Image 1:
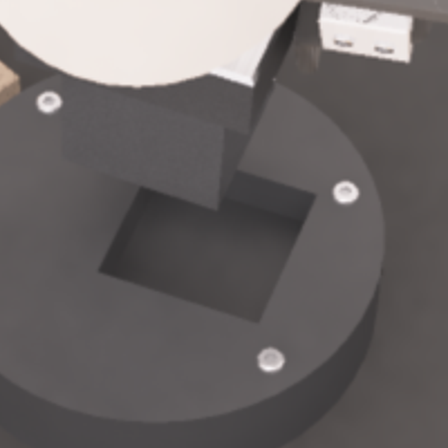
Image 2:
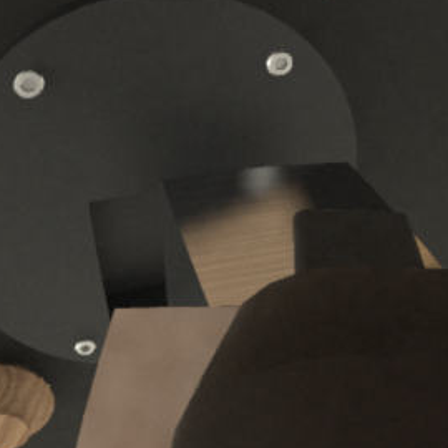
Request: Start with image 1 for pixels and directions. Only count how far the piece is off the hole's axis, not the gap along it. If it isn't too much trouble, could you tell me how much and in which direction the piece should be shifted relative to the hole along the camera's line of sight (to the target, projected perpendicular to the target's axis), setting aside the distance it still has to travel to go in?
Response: 17.0 mm toward the camera
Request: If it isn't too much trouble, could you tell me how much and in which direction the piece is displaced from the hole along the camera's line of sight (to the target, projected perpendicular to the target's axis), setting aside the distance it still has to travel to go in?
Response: 17.0 mm away from the camera
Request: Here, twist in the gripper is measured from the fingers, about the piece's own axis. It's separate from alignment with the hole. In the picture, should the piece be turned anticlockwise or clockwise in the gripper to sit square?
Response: anticlockwise
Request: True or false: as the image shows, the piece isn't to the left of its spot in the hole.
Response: False
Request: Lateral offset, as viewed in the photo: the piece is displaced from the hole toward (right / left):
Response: Left
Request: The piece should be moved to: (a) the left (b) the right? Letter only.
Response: b
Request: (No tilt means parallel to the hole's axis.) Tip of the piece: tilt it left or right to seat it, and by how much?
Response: Right by 2°
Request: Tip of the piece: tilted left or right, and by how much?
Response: Left by 2°
